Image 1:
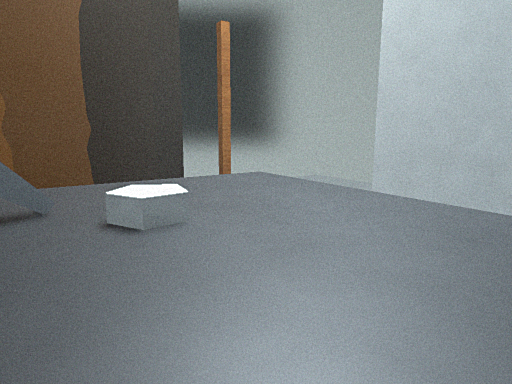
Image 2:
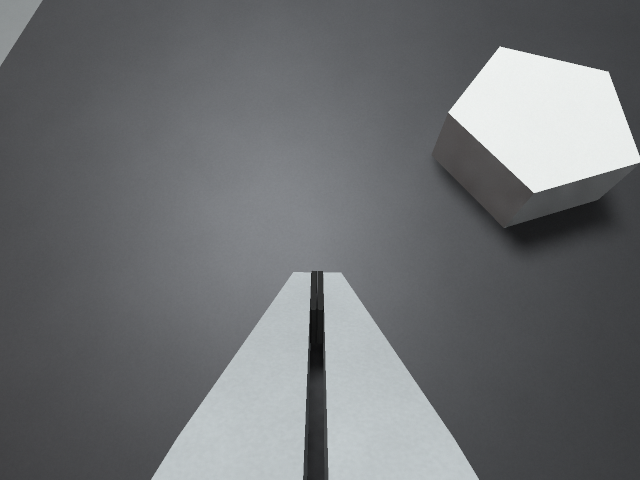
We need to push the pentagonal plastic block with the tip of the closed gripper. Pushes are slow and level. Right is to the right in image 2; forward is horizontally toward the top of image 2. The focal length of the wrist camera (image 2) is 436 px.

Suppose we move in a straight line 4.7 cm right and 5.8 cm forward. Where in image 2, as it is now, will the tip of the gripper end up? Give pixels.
(455, 126)

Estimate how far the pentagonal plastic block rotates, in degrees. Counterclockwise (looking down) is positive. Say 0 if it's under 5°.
-24

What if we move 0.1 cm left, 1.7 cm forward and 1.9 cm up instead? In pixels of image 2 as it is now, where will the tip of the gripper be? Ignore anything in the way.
(313, 202)
